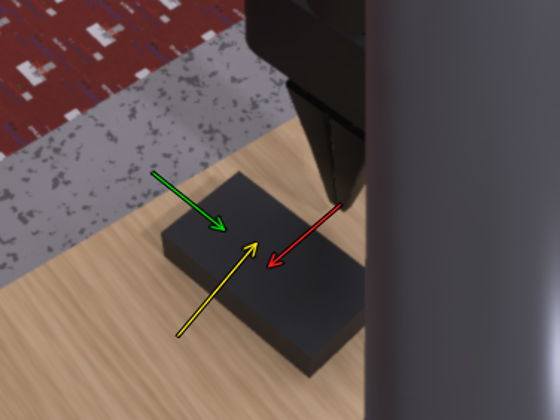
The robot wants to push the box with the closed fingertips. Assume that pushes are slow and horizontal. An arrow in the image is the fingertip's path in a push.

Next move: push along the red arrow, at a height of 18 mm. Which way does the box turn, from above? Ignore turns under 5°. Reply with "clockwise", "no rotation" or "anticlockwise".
no rotation
